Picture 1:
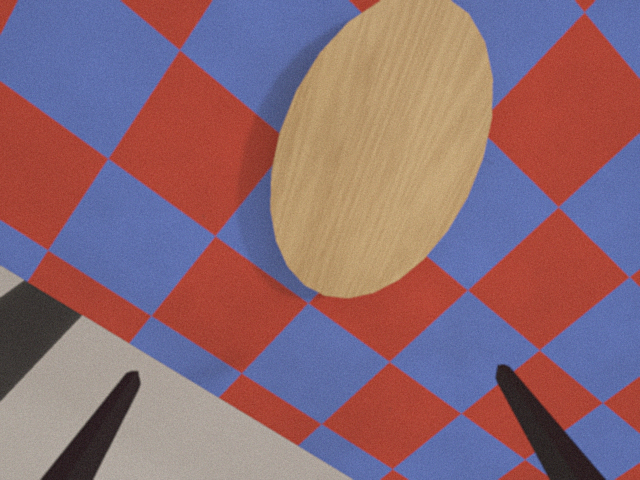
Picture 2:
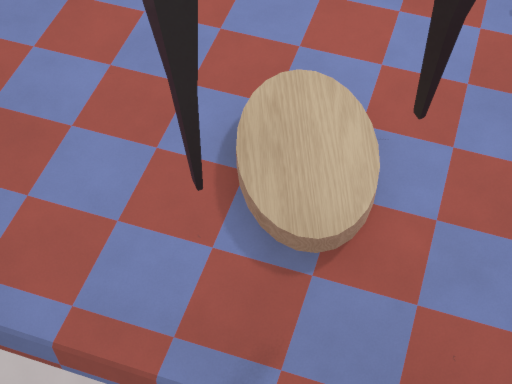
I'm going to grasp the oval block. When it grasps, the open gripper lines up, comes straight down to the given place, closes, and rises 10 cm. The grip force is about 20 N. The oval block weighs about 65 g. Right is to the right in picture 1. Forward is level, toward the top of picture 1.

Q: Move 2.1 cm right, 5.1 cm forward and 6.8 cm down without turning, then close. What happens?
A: It's held firmly, and lifts cleanly.

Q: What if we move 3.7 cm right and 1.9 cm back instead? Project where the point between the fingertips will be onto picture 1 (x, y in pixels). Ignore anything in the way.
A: (433, 420)

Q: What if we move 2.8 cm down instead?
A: (317, 322)
